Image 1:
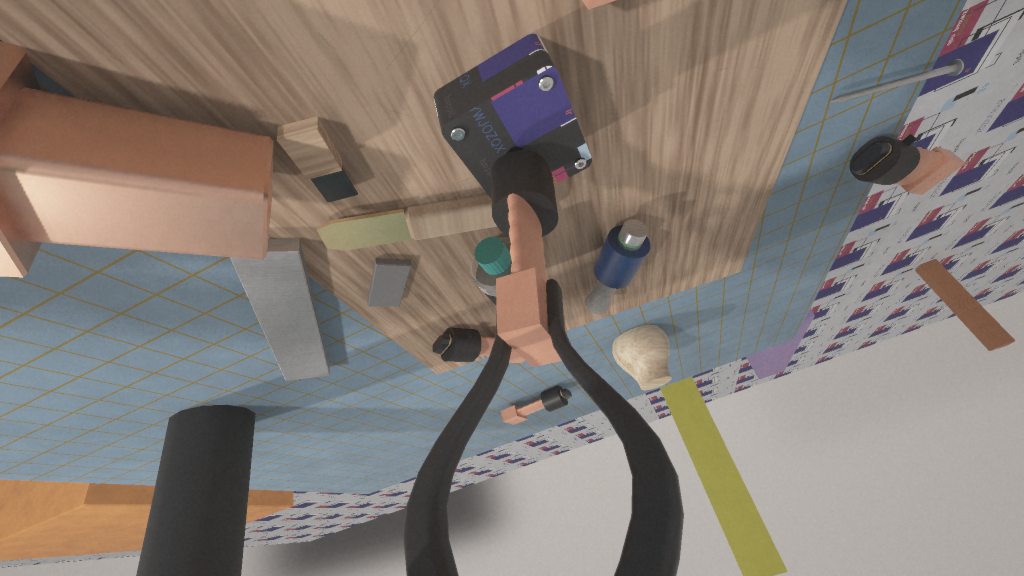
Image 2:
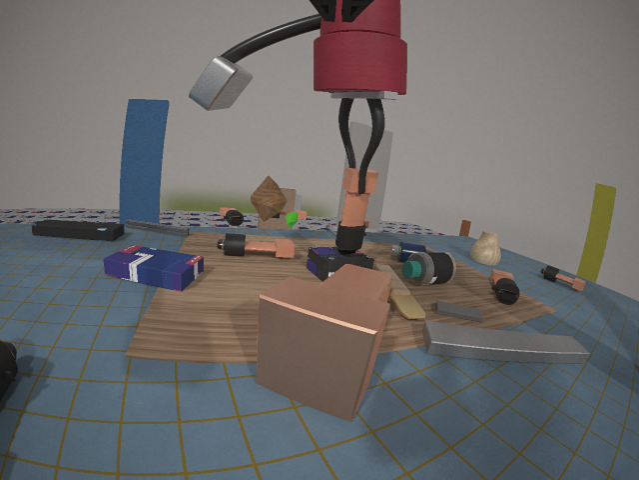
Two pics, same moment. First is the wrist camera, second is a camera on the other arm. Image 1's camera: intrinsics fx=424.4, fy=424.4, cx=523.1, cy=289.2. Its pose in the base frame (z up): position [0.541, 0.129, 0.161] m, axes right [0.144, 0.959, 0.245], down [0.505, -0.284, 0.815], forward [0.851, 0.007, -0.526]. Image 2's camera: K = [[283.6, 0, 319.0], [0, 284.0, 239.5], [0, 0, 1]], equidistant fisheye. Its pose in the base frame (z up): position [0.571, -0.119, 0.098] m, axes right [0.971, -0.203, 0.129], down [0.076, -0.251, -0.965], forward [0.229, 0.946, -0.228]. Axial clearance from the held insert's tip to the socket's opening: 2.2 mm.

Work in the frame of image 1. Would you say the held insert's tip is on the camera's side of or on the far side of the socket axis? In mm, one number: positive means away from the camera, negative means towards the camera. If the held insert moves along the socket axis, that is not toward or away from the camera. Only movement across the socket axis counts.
-5.8
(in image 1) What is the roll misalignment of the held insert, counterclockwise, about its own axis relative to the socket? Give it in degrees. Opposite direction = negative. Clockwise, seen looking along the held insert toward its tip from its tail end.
-1
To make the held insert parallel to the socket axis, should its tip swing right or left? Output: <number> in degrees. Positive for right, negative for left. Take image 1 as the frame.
-10
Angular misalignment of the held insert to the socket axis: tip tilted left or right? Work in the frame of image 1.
Right
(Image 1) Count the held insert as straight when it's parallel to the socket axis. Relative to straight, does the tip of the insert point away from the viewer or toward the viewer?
away
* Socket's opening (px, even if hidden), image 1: (520, 171)
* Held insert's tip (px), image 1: (521, 163)
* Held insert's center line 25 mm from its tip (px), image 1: (524, 207)
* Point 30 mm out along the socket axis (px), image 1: (538, 221)
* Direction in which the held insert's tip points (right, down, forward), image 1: [-0.06, -0.84, 0.54]
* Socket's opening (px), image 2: (352, 254)
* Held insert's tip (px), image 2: (347, 252)
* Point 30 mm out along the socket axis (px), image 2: (357, 226)
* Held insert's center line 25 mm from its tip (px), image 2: (351, 229)
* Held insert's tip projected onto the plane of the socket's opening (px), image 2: (346, 254)
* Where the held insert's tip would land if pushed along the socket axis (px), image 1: (519, 159)
